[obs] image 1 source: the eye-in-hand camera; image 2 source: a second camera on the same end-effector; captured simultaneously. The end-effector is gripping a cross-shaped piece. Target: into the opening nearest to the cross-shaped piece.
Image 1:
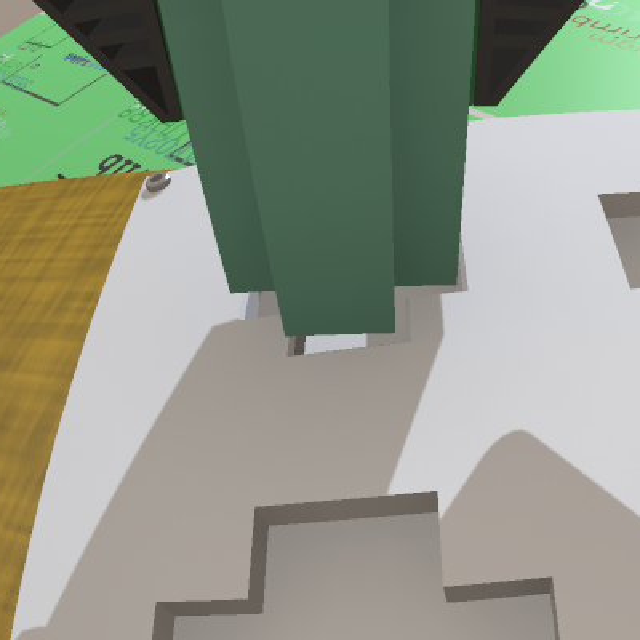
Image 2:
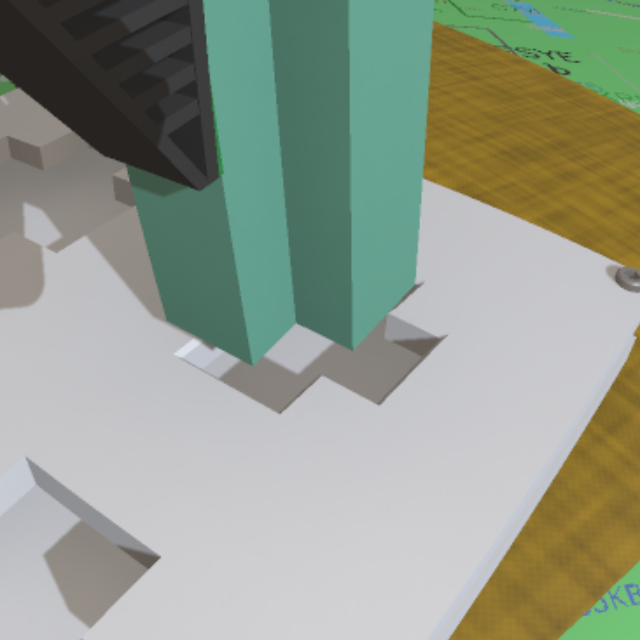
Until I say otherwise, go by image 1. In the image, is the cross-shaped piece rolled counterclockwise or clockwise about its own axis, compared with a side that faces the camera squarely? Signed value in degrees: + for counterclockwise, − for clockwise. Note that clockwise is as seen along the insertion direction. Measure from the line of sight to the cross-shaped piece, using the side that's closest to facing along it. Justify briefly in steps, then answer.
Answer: Across its tip, its midline runs from (237, 258) to (452, 250)
Square to the camera, that would run from (236, 265) to (451, 243)
So it's rolled about 6° clockwise
Answer: -6
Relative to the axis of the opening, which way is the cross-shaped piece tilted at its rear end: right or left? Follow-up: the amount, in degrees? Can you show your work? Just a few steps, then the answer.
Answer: Tip at (343, 253)
50 mm back along its center line: (322, 6)
If it were straight, that would be at (276, 11)
The difference has a component of 45.7 px right
At about 6.93 px/mm, that's 45.7 / 6.93 = 6.6 mm
Its rear end leans asin(6.6 / 50) = 8° that way, so its tip points left
Answer: 8° right
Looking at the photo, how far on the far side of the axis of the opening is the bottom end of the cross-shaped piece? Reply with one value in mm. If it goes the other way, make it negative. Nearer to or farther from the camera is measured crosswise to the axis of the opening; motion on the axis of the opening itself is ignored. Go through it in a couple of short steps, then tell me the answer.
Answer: Image 1: tip at (343, 253), opening at (351, 264)
Image 2: tip at (285, 270), opening at (307, 313)
Let g be the gap along the axis, d the offset away from image 1's camera, and s the offset to the right in image 1
s ≈ -0.8 mm
In image 1 it looks 2.5 mm out along the axis: 0.75 g + 0.66 d = 2.5
In image 2 it looks 7.5 mm out along the axis: 0.78 g - 0.25 d - 0.58 s = 7.5
Solving: g = 7.5 mm, d = -4.7 mm
Answer: -4.7
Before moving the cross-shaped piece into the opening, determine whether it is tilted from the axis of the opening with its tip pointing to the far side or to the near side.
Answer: Far side
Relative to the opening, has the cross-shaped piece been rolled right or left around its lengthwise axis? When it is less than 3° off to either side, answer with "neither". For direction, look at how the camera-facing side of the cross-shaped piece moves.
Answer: neither
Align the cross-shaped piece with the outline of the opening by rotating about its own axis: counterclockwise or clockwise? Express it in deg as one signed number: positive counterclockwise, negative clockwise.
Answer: 0
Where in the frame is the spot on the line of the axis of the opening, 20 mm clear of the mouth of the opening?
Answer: (329, 186)
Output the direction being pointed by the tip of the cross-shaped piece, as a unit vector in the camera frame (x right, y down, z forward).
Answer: [0.00, 0.53, 0.85]
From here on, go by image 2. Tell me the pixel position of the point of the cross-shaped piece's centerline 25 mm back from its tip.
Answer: (274, 151)
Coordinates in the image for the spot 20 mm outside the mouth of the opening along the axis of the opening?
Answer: (312, 219)
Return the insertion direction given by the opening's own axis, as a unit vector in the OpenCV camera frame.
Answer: [-0.09, 0.62, 0.78]
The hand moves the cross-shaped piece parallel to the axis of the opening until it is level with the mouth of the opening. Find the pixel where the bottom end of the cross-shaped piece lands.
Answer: (285, 303)
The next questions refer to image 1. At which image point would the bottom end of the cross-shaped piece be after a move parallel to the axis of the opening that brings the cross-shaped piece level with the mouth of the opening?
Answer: (351, 281)
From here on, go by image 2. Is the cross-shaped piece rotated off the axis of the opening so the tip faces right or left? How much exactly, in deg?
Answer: 5° right
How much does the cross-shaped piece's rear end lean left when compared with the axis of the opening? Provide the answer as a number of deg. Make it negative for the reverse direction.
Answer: 5
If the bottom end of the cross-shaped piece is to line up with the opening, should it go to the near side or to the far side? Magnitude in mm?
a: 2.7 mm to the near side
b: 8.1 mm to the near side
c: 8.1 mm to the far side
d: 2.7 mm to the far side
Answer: a
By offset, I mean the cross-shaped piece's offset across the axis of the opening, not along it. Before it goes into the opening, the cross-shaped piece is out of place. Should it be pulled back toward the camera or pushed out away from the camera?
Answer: Pulled back
